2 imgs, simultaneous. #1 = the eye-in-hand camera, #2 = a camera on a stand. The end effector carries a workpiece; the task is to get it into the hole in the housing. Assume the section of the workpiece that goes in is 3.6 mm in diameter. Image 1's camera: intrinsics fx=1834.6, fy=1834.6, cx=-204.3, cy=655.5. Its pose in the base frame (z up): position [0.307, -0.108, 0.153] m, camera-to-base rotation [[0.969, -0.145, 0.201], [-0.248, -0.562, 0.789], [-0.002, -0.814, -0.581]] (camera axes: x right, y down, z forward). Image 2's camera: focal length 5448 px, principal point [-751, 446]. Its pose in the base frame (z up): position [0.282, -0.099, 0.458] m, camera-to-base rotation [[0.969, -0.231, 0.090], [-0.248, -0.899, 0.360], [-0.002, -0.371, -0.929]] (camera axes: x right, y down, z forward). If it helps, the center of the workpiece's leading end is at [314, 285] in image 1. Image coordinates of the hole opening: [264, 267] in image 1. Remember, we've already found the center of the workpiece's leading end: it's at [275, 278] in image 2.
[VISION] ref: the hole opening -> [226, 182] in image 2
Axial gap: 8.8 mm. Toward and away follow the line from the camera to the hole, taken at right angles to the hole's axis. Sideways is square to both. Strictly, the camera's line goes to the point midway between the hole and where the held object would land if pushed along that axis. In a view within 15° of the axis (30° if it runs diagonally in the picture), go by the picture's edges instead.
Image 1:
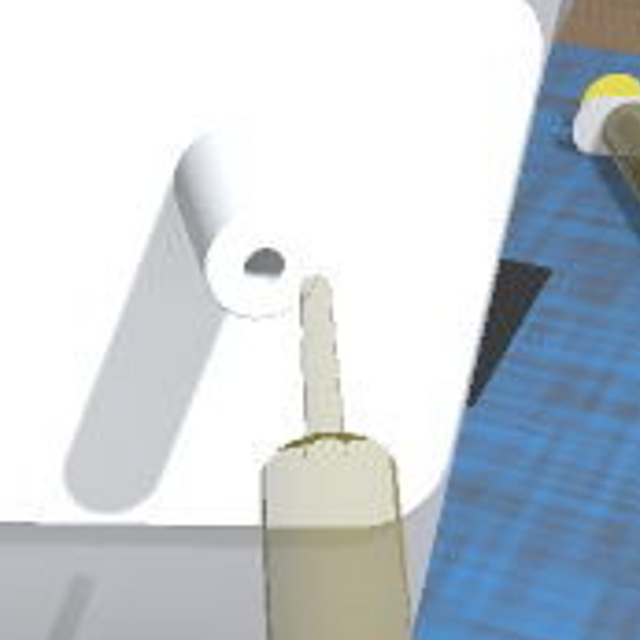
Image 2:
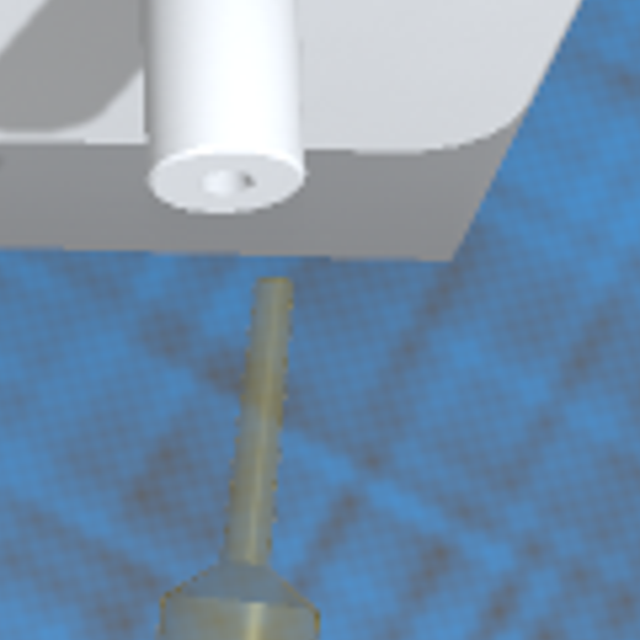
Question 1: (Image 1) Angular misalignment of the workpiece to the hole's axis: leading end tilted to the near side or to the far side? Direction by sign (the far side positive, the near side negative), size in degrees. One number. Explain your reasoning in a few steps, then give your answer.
Leading end at [314, 285]
30 mm back along its center line: [331, 521]
If it were straight, that would be at [383, 433]
The difference has a component of 70.8 px to the far side
At about 9.68 px/mm, that's 70.8 / 9.68 = 7.3 mm
Its tail end leans asin(7.3 / 30) = 14° that way, so its leading end points to the near side
=> -14

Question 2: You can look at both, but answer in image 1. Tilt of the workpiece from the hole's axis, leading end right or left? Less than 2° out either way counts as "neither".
right
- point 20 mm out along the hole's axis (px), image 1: [301, 354]
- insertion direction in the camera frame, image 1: [0.03, -0.58, 0.81]
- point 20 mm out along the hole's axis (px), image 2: [234, 423]
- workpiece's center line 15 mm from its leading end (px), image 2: [254, 474]
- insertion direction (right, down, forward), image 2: [0.03, -0.93, 0.37]
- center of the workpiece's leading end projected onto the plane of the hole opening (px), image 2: [270, 173]
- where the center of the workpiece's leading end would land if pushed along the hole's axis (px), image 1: [297, 249]

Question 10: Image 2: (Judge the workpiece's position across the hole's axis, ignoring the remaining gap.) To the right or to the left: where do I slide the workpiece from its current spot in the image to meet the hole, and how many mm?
To the left, 3.4 mm

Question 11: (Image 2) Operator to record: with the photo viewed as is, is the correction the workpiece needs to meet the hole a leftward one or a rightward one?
Leftward
